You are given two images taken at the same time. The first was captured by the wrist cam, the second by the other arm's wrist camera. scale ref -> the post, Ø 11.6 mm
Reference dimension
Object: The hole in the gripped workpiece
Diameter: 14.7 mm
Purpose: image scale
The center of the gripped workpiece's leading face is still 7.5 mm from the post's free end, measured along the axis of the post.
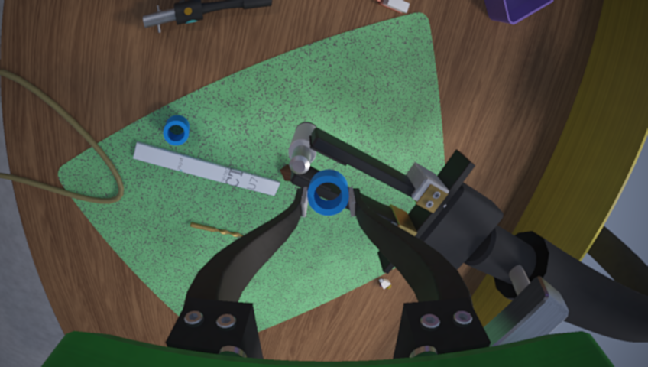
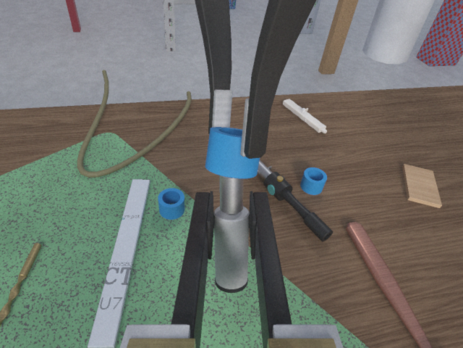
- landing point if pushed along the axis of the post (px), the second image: (231, 186)
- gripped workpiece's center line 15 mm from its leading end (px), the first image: (328, 195)
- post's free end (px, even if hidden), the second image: (231, 169)
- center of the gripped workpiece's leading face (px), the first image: (328, 187)
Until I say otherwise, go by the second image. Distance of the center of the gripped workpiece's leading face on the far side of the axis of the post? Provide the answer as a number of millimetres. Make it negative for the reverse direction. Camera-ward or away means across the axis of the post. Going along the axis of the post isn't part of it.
-19.7
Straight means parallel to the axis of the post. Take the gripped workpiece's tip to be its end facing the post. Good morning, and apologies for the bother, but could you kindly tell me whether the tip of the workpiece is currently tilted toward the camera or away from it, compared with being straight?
Toward
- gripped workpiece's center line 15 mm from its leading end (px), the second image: (236, 134)
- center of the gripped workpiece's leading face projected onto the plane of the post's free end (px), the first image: (328, 182)
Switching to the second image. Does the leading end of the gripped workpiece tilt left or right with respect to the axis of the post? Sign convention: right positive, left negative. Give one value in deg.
-9
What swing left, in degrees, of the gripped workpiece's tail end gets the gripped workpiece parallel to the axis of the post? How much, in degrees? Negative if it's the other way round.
9
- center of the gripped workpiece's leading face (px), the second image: (231, 170)
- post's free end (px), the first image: (299, 166)
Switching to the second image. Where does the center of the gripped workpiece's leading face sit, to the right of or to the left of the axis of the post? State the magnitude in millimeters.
left, 0.2 mm
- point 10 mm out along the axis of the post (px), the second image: (231, 149)
